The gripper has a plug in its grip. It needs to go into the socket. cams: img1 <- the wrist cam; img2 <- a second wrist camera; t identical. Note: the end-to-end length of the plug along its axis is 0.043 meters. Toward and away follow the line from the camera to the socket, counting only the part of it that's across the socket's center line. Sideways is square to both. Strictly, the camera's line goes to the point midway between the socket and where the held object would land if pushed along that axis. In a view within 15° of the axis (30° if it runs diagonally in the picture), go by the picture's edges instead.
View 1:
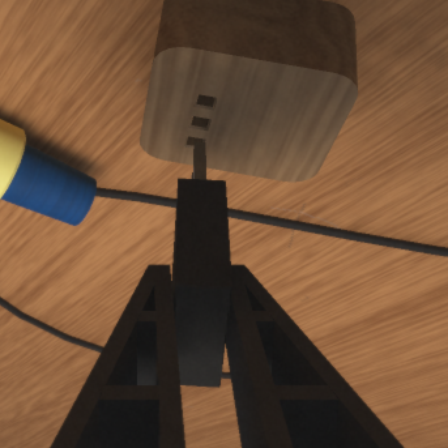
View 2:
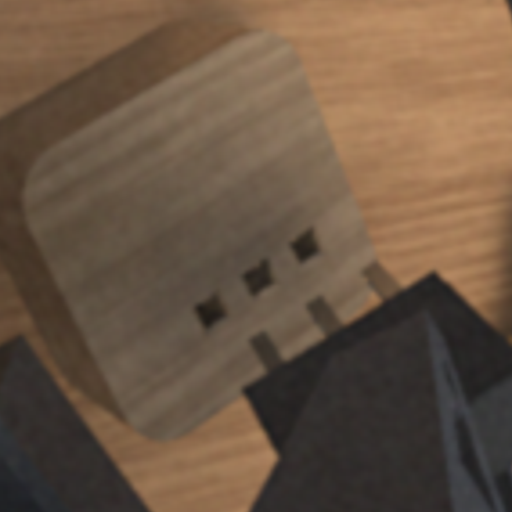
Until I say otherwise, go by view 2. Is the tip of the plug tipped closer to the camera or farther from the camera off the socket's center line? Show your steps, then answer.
Tip at [317, 307]
10 mm back along its center line: [340, 338]
If it were straight, that would be at [365, 327]
The difference has a component of 16.1 px closer to the camera
At about 6.73 px/mm, that's 16.1 / 6.73 = 2.4 mm
Its tail end leans asin(2.4 / 10) = 14° that way, so its tip points farther from the camera
So: farther
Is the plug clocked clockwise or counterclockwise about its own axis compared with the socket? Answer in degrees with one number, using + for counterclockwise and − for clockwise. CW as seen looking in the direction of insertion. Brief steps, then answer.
Across its tip, its midline runs from [252, 347] to [381, 267]
Matched to the socket, that would run from [248, 340] to [384, 274]
So it's rolled about 6° counterclockwise
So: 6
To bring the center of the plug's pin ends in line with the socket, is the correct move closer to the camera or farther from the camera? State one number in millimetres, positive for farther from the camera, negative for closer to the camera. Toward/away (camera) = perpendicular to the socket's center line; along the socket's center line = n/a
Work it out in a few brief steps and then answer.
View 2: tip at [317, 307], socket at [260, 279]
View 1: tip at [197, 176], socket at [199, 123]
Let g be the gap along the axis, d the offset away from view 2's camera, and s the offset downward in view 2
s ≈ 0.4 mm
In view 2 it looks 7.6 mm out along the axis: 0.57 g + 0.82 d = 7.6
In view 1 it looks 0.8 mm across the axis (right is positive): -0.84 d - 0.54 s = 0.8
Solving: g = 15.1 mm, d = -1.2 mm
So: 1.2
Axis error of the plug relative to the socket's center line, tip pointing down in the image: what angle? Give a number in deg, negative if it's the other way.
-13
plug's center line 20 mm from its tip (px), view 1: [197, 242]
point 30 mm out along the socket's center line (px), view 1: [185, 241]
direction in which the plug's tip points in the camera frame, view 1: [0.05, -0.54, 0.84]
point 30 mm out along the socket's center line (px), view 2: [400, 338]
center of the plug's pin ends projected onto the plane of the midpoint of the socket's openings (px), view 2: [252, 279]
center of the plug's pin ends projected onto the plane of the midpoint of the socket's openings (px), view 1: [203, 121]
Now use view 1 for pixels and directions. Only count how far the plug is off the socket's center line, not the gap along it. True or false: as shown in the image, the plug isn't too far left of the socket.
True
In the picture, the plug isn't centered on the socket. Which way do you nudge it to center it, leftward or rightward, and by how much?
Leftward, 0.8 mm
